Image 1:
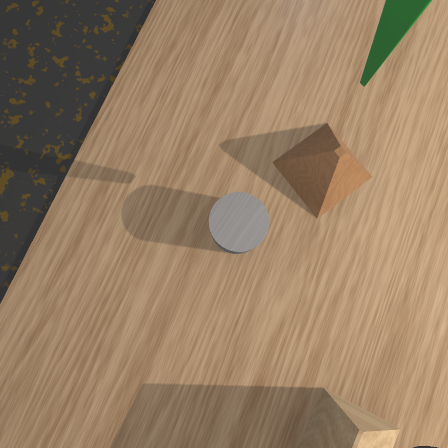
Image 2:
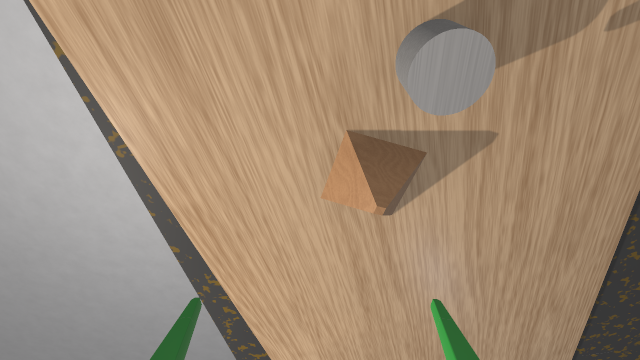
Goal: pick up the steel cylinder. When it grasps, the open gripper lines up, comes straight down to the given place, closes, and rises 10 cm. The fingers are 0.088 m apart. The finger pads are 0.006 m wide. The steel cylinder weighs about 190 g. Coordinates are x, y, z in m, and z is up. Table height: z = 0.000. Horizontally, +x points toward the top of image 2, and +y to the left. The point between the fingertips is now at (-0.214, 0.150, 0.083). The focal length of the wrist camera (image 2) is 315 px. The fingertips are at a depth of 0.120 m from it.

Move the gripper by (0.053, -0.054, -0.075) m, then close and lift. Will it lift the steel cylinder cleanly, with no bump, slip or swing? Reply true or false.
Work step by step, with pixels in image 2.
Open fingertips: (337, 96) and (519, 98)
Their height above the table: 0.008 m
Way in: clear.
The fingers overlap it by 0.017 m from their tips.
They meet a corner or a slope.
That's too steep for friction to hold.
Answer: false

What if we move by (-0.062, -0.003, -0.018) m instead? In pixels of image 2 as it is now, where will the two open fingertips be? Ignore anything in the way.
(240, 341) and (404, 342)

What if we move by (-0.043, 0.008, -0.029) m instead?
(219, 302) and (384, 303)

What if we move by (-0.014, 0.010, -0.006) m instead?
(188, 310) and (397, 311)

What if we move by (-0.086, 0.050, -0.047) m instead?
(175, 317) and (309, 318)
